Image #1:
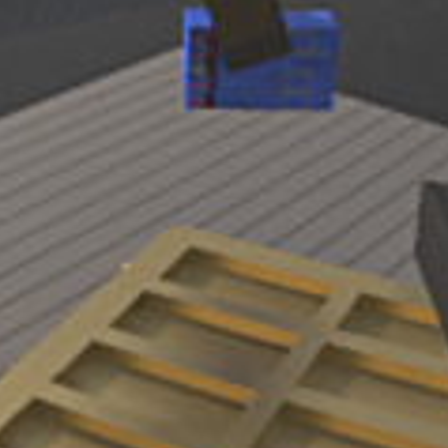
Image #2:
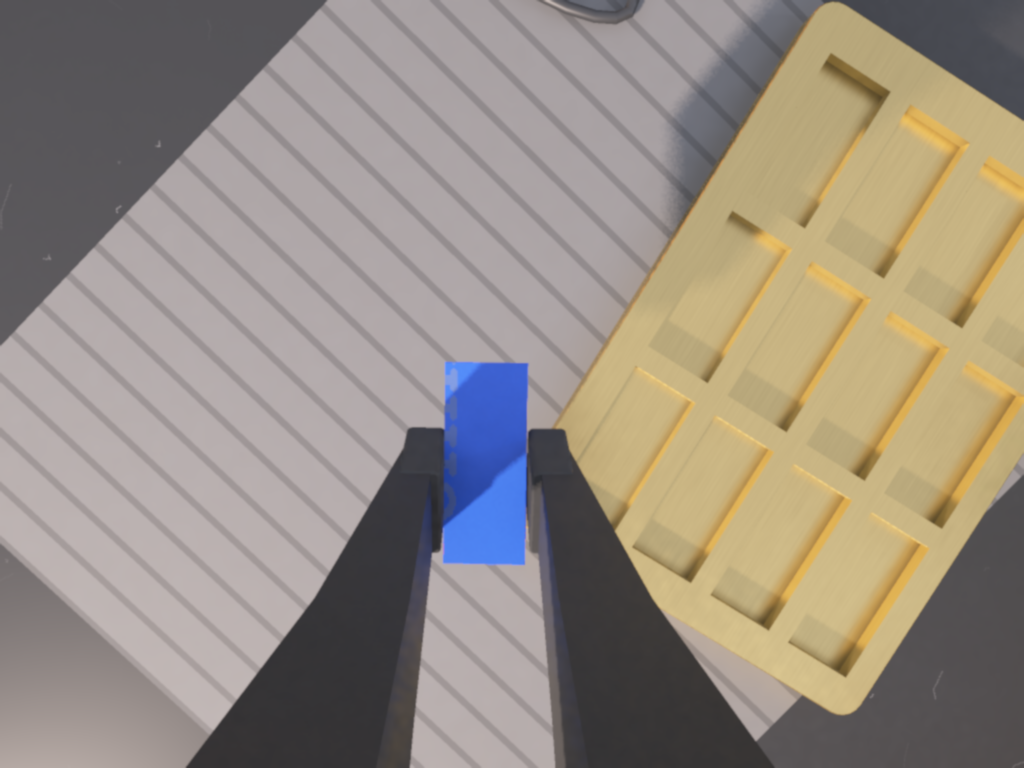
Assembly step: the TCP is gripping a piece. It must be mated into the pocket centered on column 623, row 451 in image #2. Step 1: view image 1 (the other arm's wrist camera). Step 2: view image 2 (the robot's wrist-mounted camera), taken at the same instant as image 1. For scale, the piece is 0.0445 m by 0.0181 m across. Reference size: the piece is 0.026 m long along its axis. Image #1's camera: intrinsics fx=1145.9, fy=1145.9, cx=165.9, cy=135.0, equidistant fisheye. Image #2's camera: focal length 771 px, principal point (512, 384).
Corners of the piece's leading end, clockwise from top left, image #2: (456, 362), (528, 363), (525, 538), (454, 536)
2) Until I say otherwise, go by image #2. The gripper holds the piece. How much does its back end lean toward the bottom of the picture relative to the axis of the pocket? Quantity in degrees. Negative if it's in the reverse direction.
-1.3
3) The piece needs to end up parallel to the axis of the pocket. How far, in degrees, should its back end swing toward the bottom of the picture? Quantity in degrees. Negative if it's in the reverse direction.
1.3
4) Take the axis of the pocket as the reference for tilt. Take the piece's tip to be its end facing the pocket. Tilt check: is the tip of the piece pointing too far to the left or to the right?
right
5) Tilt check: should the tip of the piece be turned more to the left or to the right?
left
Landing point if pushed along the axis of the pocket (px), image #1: (249, 215)
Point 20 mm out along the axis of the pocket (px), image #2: (635, 460)
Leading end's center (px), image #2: (491, 450)
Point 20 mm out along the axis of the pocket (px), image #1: (251, 222)
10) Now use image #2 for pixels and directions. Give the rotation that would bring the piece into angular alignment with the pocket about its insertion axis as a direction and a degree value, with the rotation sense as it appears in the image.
clockwise 30.9 deg
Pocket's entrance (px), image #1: (247, 282)
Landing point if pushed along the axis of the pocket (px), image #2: (492, 432)
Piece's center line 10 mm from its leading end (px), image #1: (258, 69)
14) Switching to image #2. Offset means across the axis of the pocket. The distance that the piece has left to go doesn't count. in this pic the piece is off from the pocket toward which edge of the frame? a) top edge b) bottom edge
a
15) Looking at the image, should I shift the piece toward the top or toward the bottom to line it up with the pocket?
Shift it toward the bottom of the image.
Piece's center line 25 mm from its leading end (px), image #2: (485, 463)
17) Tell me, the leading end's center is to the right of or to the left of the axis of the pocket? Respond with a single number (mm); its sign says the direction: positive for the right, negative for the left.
-40
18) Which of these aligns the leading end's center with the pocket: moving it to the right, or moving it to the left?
Right
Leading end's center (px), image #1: (256, 99)
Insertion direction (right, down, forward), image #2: [-0.01, -0.05, 1.00]
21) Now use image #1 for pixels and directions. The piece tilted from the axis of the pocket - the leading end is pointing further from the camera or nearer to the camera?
Nearer
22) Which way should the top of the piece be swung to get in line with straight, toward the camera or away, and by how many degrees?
Toward the camera, 2.5°
